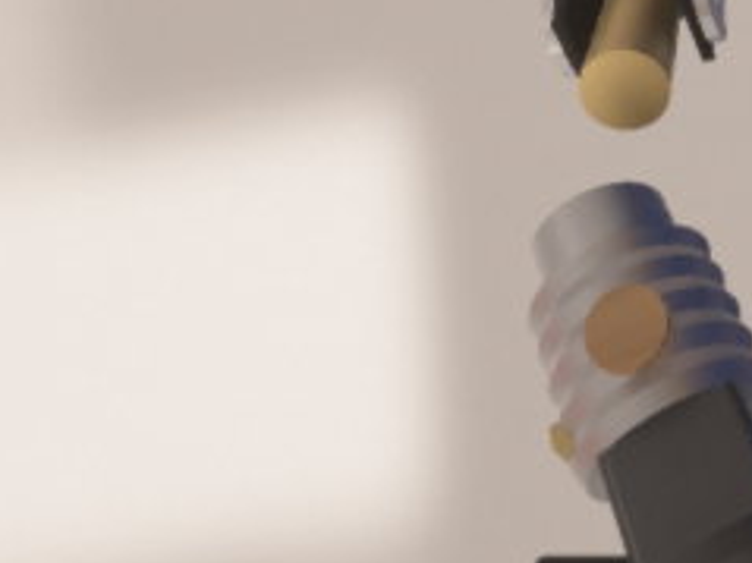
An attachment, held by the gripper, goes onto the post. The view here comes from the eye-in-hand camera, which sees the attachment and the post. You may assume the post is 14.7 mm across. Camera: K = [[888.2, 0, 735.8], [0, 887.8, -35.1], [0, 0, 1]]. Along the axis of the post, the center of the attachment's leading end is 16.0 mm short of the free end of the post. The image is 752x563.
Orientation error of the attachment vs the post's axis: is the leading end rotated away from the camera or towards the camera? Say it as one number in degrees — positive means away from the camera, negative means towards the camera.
-12
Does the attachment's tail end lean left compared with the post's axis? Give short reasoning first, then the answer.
Leading end at (599, 228)
30 mm back along its center line: (674, 420)
If it were straight, that would be at (562, 397)
The difference has a component of 118.2 px right
At about 8.32 px/mm, that's 118.2 / 8.32 = 14.2 mm
Its tail end leans asin(14.2 / 30) = 28° that way, so its leading end points left
Answer: No
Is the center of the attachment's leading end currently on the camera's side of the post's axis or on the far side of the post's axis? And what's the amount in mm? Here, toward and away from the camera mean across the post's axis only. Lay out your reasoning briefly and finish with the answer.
Leading end at (599, 228), post at (624, 91)
Gap along the axis ≈ 16.0 mm
Pushed straight on, it lands at (613, 164)
Its miss has a component of 73.6 px away from the camera
Scale that way ≈ 5.29 px/mm
Offset = 73.6 / 5.29 = 13.9 mm
Answer: 13.9 mm to the far side
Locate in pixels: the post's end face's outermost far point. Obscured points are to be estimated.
(616, 129)
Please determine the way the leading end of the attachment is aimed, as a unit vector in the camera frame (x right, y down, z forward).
[-0.42, -0.59, 0.69]
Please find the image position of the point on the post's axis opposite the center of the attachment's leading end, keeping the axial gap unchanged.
(611, 149)
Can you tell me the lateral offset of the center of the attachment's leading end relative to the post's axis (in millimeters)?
13.9
